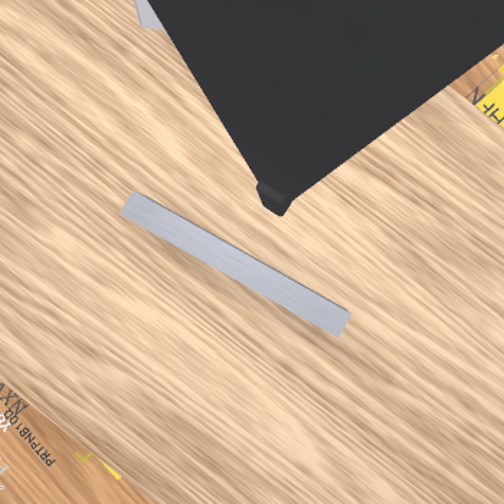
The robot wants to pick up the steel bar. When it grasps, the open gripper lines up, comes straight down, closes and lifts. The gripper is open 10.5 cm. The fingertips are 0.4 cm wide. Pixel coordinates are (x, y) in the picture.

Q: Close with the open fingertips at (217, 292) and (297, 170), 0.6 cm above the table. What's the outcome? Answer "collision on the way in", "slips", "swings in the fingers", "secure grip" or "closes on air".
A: secure grip
